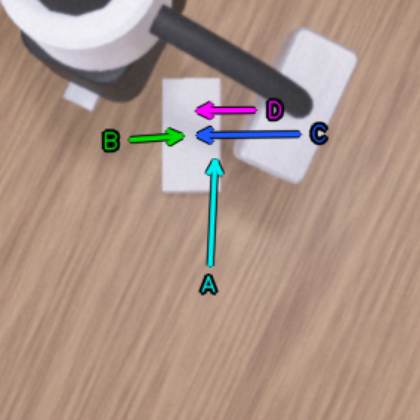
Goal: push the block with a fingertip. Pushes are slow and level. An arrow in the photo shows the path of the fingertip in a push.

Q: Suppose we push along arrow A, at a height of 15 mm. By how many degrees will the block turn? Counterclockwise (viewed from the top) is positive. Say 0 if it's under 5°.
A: 13
